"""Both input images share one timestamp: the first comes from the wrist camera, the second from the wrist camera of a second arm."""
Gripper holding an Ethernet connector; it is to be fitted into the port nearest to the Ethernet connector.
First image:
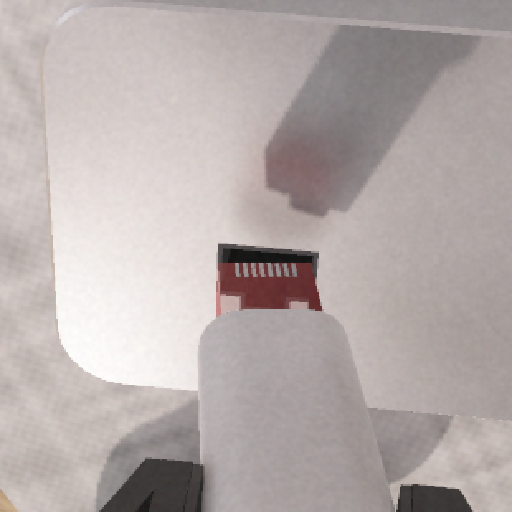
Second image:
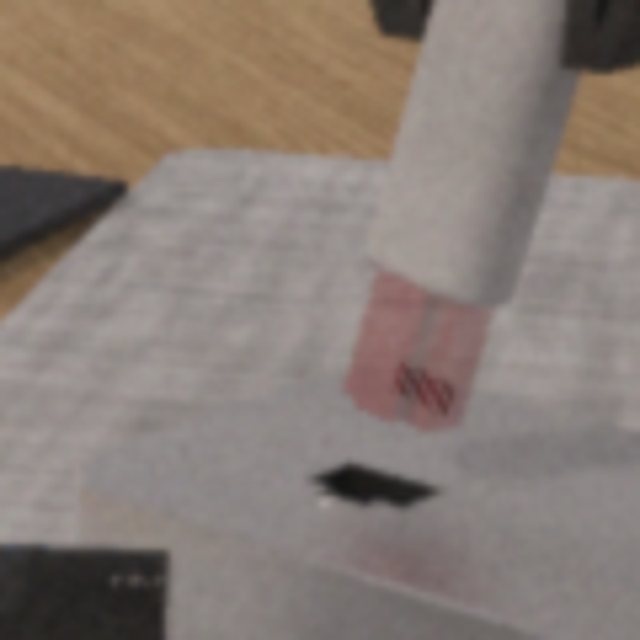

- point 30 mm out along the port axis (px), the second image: (390, 214)
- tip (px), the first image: (263, 284)
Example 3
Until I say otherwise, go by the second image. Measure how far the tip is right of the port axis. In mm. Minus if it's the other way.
+2.3
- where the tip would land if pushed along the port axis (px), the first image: (268, 250)
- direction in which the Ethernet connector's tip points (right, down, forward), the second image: [-0.25, 0.89, 0.39]
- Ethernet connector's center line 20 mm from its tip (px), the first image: (276, 376)
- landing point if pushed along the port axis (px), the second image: (396, 477)
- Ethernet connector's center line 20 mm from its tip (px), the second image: (451, 235)
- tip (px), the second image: (400, 410)
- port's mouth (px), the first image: (266, 273)
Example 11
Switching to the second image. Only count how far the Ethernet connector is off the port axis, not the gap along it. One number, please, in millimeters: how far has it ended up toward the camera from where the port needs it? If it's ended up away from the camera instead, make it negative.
-3.0 mm
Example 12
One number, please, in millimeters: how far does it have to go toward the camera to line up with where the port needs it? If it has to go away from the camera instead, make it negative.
+3.0 mm
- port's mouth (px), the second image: (375, 485)
